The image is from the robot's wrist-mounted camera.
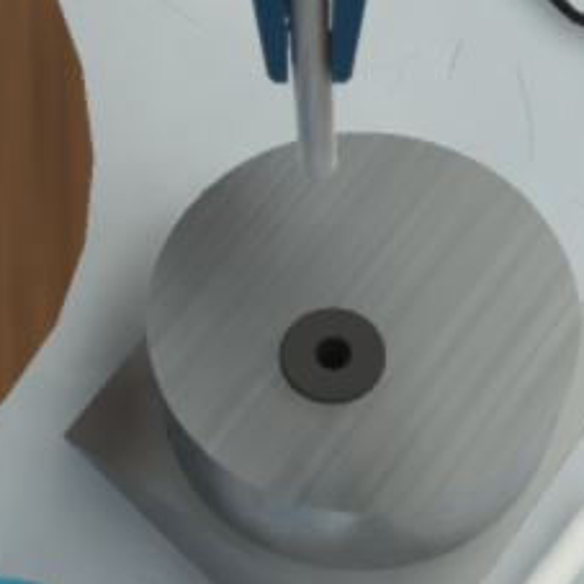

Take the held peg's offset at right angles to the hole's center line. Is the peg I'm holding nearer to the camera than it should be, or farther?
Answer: It's farther than it should be.
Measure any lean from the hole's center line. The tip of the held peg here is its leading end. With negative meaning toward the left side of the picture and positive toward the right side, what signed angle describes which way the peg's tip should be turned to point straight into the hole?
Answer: -2°
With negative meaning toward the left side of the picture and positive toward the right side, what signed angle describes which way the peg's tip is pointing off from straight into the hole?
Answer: +2°
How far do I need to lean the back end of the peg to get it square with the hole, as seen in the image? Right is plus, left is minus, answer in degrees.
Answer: 2°
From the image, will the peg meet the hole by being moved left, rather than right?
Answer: No
